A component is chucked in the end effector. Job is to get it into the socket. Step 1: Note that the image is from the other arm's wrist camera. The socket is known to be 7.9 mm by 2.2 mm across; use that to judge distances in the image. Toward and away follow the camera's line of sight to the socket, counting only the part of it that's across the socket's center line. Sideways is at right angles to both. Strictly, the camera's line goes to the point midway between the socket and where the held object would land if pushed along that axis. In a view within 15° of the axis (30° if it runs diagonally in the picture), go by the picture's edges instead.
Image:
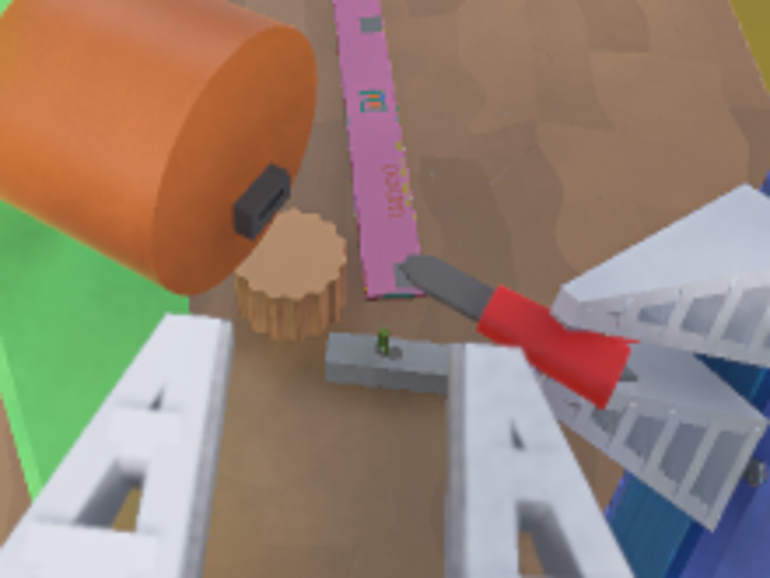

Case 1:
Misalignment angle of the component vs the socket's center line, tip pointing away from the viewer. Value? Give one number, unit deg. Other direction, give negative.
-7

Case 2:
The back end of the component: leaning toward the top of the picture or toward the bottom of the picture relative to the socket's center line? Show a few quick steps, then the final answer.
Tip at [404, 260]
30 mm back along its center line: [563, 349]
If it were straight, that would be at [566, 337]
The difference has a component of 12.0 px toward the bottom of the picture
At about 6.21 px/mm, that's 12.0 / 6.21 = 1.9 mm
Its back end leans asin(1.9 / 30) = 4° that way, so its tip points toward the top of the picture
Answer: down
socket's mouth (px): [271, 205]
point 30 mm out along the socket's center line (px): [413, 273]
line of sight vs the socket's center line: 66°
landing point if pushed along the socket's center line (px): [273, 198]
